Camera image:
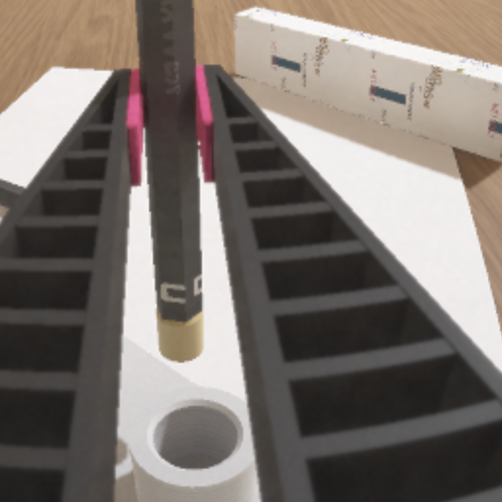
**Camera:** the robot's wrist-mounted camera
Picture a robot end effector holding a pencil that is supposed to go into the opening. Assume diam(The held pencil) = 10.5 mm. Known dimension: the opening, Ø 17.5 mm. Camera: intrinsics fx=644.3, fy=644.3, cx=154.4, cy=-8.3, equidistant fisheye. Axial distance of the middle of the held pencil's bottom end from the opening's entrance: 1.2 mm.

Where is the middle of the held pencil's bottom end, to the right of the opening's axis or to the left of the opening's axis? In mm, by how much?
Left, 2.3 mm

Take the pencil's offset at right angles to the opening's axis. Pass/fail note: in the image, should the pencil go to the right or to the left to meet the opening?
To the right

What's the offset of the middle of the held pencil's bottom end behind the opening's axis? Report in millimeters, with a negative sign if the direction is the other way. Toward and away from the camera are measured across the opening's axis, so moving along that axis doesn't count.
24.7

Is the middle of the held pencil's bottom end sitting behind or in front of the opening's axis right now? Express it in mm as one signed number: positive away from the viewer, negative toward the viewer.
24.7
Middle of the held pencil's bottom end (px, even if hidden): (181, 349)
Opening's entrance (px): (195, 433)
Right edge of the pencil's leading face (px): (199, 348)
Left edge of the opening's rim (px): (152, 435)
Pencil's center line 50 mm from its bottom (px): (172, 171)
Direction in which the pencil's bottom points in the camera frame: [0.05, 0.96, 0.26]
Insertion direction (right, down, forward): [0.05, 0.96, 0.26]
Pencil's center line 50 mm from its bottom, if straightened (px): (173, 171)
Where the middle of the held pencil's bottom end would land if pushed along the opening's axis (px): (181, 352)
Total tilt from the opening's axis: 0°
